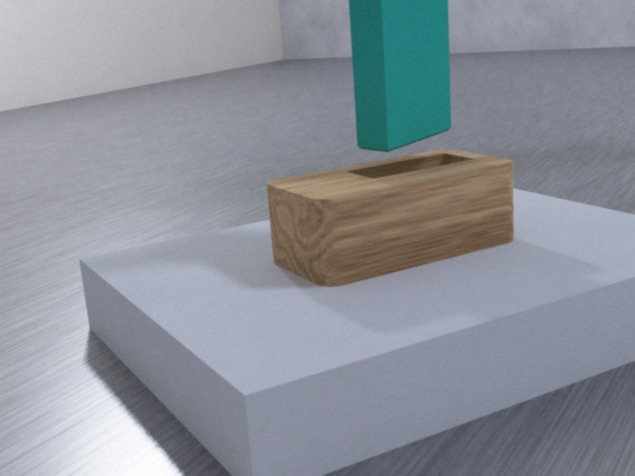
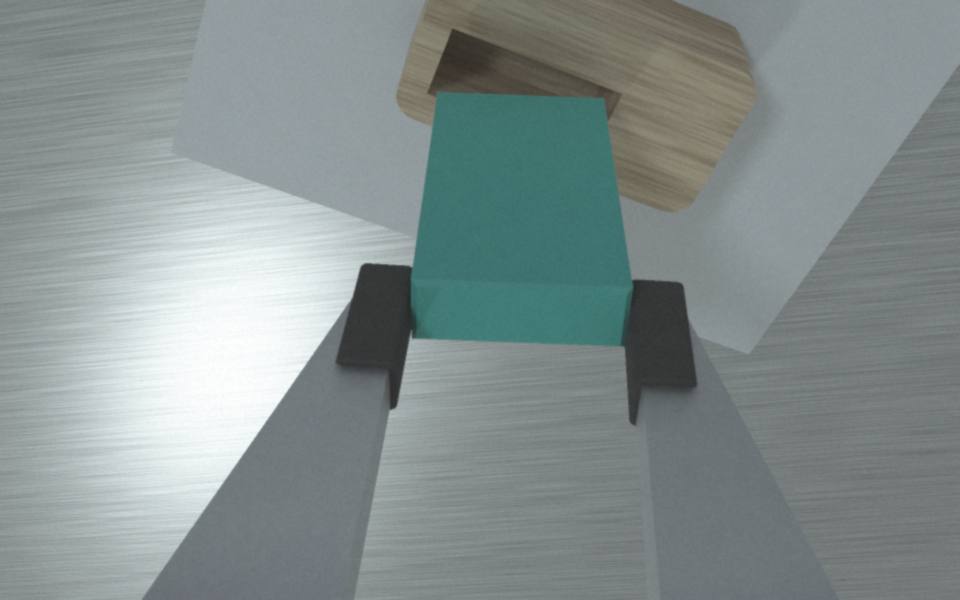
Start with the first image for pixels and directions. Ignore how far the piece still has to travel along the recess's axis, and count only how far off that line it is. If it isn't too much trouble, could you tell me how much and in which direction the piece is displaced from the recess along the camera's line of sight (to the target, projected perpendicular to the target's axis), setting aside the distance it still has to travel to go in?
1.8 mm away from the camera
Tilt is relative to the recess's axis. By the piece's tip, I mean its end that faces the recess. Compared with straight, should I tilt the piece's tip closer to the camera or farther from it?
Closer to the camera.
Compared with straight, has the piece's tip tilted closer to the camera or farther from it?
Farther from the camera.
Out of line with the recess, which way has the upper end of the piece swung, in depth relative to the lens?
Toward the lens
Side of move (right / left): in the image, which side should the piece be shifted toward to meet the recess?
Right
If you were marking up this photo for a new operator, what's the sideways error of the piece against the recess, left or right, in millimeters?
Left, 1.3 mm
